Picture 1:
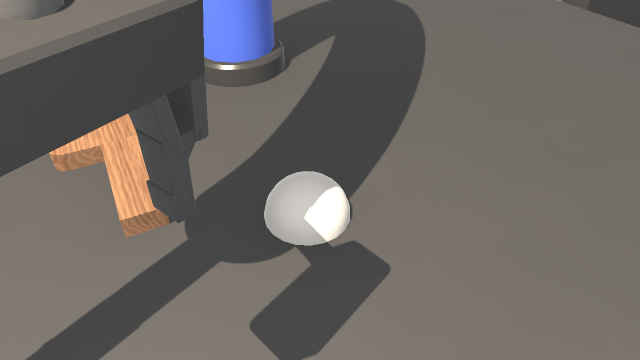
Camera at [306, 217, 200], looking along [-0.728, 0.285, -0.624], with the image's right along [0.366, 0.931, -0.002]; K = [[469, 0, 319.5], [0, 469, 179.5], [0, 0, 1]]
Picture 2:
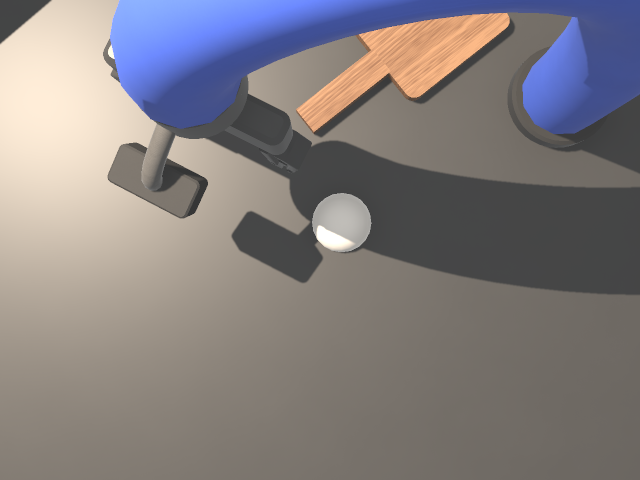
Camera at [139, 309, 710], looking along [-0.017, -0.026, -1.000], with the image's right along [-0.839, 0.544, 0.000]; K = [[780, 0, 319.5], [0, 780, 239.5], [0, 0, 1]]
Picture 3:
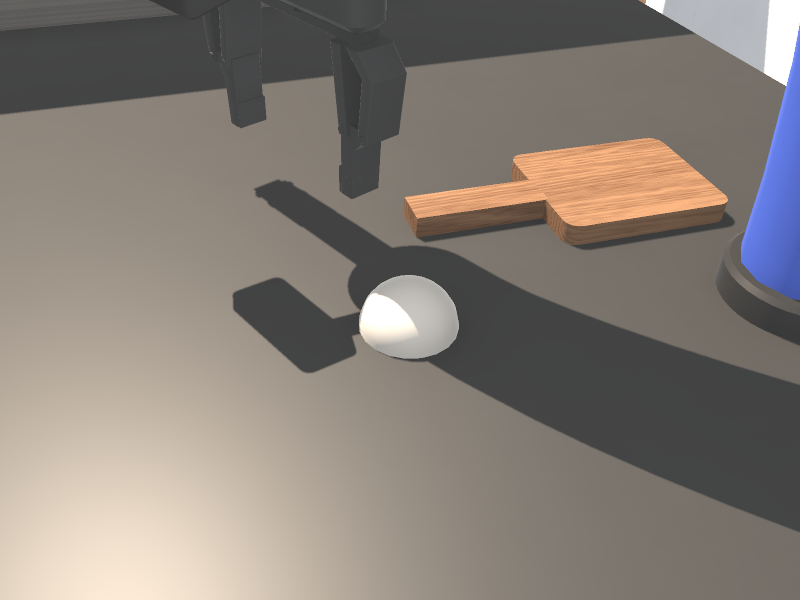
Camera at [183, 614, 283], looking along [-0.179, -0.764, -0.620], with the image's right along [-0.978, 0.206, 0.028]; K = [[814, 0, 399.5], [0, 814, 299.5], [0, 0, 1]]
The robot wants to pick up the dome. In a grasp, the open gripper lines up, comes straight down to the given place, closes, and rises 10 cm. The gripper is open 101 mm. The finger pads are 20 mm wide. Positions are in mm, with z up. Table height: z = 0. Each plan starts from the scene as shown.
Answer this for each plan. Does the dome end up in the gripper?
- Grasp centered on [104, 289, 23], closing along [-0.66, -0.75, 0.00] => No
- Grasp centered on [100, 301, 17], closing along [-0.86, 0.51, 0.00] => No
